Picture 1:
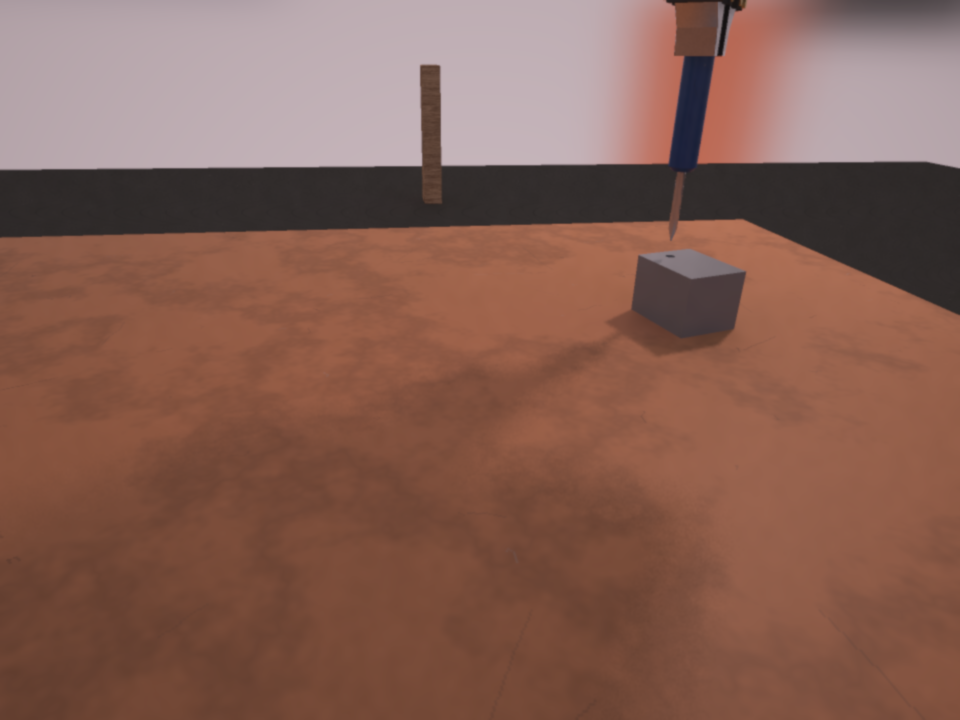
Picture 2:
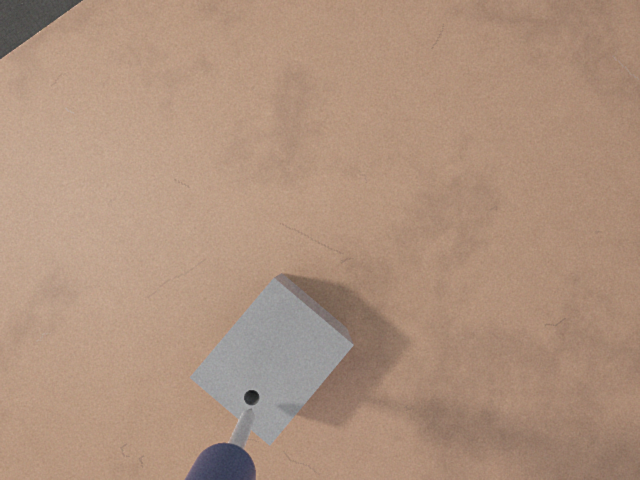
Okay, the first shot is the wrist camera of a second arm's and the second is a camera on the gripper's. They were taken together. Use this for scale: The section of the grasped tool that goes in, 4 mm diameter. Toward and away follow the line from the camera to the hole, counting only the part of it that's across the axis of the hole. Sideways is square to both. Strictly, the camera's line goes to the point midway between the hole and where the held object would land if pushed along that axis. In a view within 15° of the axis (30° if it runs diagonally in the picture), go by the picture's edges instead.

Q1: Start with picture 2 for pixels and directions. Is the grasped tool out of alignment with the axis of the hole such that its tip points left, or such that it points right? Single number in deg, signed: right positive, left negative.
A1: 0
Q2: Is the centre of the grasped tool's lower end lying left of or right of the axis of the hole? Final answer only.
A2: right
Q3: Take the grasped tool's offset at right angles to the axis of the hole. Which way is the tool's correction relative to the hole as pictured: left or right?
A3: Left
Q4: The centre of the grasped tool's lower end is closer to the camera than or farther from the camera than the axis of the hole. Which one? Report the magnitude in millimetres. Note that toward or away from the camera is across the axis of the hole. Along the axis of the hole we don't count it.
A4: farther, 0.2 mm
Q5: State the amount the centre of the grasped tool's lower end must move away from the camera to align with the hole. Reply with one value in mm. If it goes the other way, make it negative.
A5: -0.2
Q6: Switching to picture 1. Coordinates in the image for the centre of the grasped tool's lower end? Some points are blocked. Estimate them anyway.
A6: x=670, y=240
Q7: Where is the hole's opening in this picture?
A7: x=670, y=256
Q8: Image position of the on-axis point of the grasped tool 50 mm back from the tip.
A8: x=687, y=130
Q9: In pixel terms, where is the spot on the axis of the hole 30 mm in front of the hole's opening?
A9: x=679, y=193
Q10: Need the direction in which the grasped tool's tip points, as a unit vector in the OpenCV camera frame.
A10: [-0.02, 0.90, 0.44]
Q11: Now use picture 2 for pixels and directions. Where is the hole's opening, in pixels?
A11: x=251, y=397
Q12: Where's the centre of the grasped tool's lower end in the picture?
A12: x=251, y=409
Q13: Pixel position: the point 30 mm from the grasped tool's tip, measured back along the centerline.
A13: x=229, y=463
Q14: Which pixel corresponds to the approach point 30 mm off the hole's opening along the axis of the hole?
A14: x=231, y=443
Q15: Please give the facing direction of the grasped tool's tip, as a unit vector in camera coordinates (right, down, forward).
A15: [-0.01, 0.03, 1.00]
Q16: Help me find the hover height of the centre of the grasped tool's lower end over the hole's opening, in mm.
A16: 7.8 mm
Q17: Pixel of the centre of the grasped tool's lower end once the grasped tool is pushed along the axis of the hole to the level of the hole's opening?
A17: x=255, y=399
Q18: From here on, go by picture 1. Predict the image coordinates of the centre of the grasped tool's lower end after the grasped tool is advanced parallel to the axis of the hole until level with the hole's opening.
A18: x=668, y=256
